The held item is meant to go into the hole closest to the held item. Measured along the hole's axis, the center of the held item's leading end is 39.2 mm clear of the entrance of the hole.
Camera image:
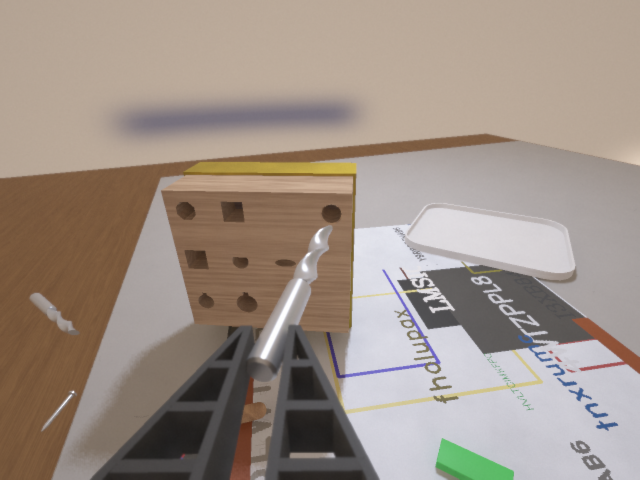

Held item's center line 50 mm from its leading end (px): (303, 279)
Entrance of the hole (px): (331, 214)
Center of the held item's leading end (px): (325, 231)
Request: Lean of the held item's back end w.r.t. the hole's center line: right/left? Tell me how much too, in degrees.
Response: Left, 6 degrees
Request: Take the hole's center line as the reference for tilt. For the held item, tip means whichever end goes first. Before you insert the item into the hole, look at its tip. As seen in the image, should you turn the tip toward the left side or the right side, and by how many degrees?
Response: The left side, 6 degrees
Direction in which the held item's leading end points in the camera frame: [0.22, -0.45, 0.86]
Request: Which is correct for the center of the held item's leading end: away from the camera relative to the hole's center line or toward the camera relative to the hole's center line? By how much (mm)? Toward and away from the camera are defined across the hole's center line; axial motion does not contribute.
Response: Toward, 5.2 mm
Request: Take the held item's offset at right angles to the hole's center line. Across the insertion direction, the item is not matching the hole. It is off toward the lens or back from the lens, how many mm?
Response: Toward the lens, 5.2 mm.
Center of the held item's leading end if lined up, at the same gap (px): (326, 239)
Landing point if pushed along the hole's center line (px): (331, 207)
